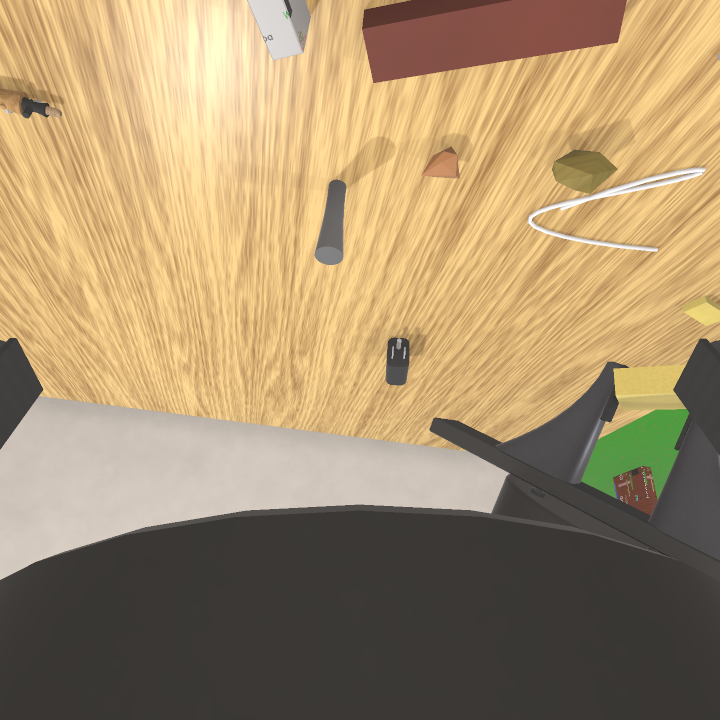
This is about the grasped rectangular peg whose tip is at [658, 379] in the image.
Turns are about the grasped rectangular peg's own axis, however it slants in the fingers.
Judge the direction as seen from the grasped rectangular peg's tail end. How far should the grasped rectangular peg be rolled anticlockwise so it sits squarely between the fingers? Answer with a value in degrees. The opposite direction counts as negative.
25

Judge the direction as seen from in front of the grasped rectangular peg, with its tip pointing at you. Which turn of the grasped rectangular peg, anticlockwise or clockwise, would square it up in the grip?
Clockwise
